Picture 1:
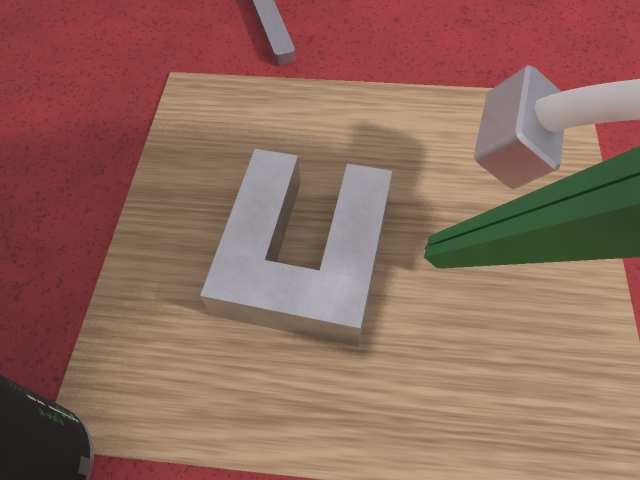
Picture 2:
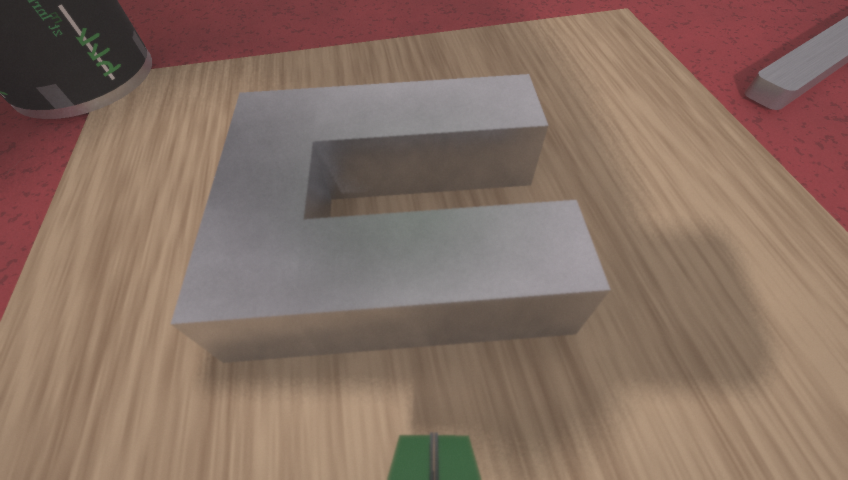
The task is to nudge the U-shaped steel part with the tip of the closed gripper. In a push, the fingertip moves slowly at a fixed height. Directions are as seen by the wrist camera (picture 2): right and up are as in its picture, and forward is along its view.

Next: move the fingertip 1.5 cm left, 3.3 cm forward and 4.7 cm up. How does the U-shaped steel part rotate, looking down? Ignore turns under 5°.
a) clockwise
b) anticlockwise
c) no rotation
c
